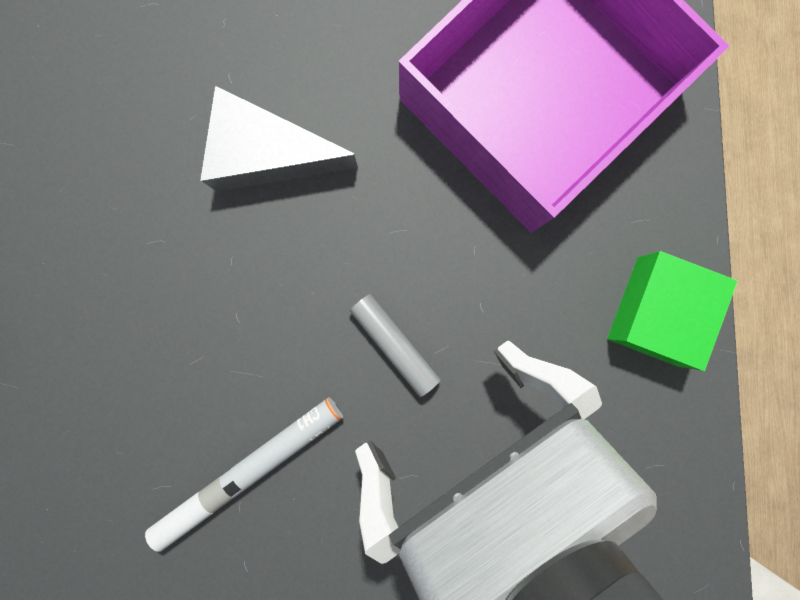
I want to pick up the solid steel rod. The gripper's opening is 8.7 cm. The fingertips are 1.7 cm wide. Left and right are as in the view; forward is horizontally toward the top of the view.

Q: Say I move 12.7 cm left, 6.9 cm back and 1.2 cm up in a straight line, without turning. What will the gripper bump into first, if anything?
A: Nothing
